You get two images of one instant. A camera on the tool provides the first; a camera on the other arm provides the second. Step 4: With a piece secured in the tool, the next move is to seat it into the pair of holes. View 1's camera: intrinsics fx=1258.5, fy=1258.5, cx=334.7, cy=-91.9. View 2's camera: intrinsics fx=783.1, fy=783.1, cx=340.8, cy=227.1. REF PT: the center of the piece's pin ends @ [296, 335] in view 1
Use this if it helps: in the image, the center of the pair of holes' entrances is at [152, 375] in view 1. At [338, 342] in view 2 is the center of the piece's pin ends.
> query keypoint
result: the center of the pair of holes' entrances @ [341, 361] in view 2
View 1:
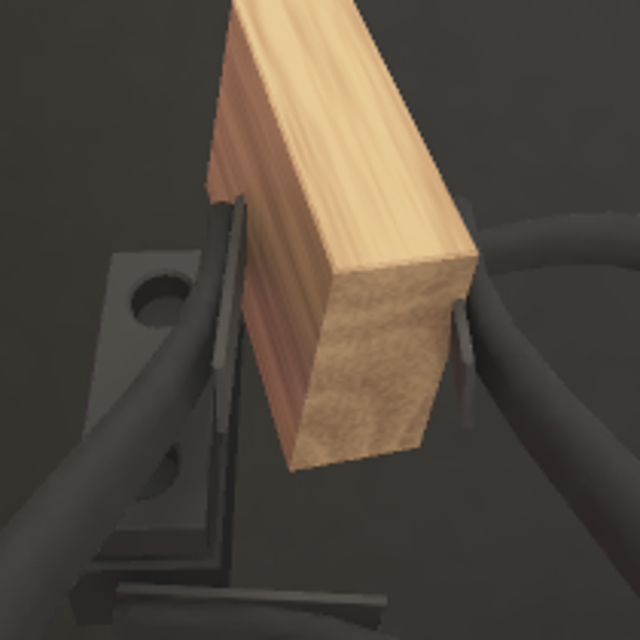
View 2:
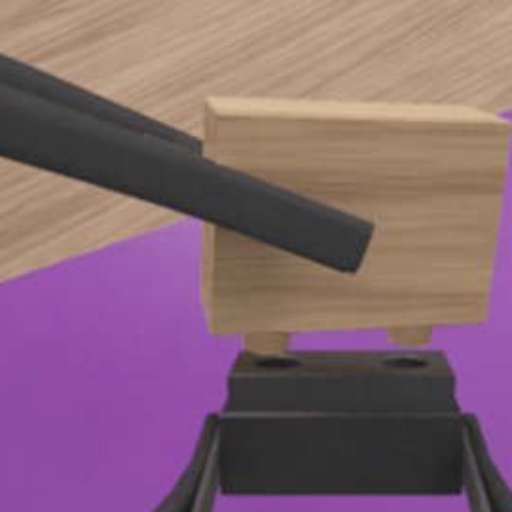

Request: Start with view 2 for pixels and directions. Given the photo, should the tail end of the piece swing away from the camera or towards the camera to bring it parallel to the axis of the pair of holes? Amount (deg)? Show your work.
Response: If it were straight, the piece would be seen about 75° from end-on
It's seen about 65° from end-on
Its tail end leans 75 - 65 = 10° towards the camera, so its leading end points away from the camera
Final answer: away, 10°
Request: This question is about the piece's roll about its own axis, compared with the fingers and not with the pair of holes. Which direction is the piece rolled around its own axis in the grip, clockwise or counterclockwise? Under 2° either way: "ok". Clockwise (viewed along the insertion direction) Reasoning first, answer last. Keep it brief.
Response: Across its leading end, its midline runs from [242, 347] to [428, 338]
Square in the fingers, that would run from [241, 335] to [435, 350]
So it's rolled about 16° counterclockwise
Final answer: counterclockwise
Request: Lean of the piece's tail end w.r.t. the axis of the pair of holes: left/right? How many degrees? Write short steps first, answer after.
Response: Leading end at [338, 342]
30 mm back along its center line: [352, 175]
If it were straight, that would be at [338, 170]
The difference has a component of 13.4 px right
At about 5.99 px/mm, that's 13.4 / 5.99 = 2.2 mm
Its tail end leans asin(2.2 / 30) = 4° that way, so its leading end points left
Final answer: right, 4°
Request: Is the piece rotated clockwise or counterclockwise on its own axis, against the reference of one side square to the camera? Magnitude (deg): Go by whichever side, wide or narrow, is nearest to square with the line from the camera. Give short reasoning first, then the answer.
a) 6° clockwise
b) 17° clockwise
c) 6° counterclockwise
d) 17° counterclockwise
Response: Across its leading end, its midline runs from [242, 347] to [428, 338]
Square to the camera, that would run from [242, 335] to [435, 350]
So it's rolled about 17° counterclockwise
Final answer: d
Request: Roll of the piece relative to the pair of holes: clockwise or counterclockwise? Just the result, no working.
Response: counterclockwise
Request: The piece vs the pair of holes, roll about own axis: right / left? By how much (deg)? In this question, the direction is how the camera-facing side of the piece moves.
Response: right, 16°
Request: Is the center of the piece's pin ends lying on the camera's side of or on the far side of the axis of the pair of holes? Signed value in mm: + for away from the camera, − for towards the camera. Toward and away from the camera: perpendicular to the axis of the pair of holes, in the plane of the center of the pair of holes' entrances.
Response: -20.6
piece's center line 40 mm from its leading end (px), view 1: [342, 118]
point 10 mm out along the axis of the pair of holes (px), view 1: [145, 333]
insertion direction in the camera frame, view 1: [0.02, 0.80, 0.60]
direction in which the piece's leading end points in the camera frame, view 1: [-0.16, 0.83, 0.53]
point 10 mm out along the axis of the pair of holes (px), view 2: [341, 312]
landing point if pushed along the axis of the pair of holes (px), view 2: [338, 394]
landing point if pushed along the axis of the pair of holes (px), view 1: [298, 375]
